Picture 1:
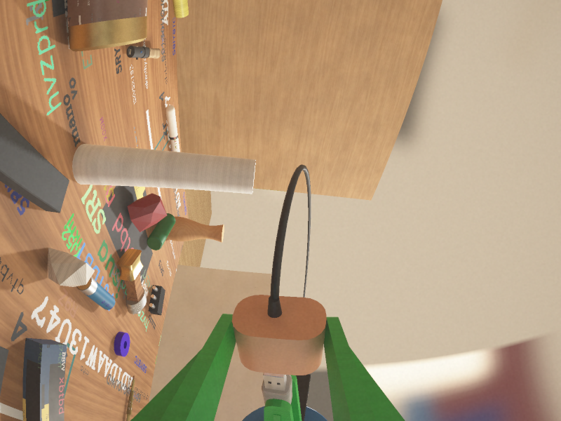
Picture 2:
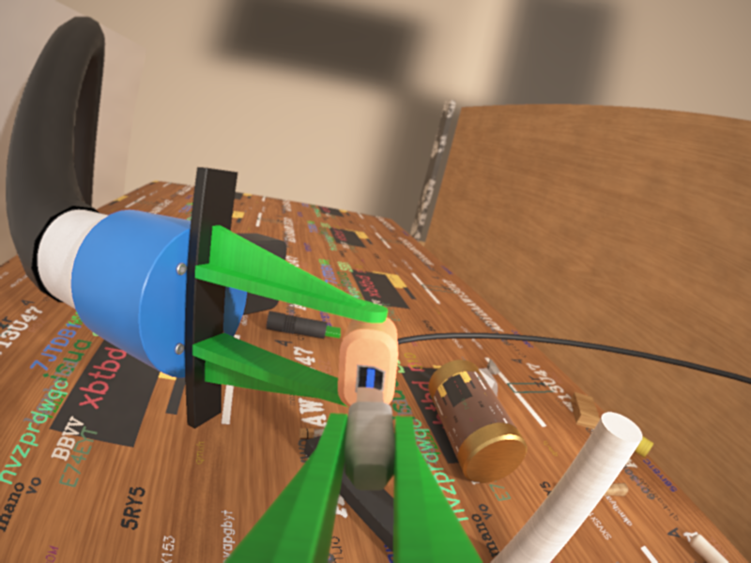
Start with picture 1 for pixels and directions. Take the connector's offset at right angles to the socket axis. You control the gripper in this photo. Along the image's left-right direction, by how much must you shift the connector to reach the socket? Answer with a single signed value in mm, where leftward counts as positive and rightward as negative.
-1.2 mm
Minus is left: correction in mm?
1.2 mm
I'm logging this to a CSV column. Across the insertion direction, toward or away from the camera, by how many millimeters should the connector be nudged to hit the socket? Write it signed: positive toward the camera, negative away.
0.8
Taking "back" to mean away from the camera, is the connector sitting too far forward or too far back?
too far back
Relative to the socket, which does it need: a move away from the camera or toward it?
toward
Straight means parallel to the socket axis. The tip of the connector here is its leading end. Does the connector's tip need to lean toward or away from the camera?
It needs to lean away from the camera.
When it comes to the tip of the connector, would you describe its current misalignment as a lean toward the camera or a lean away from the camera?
Toward
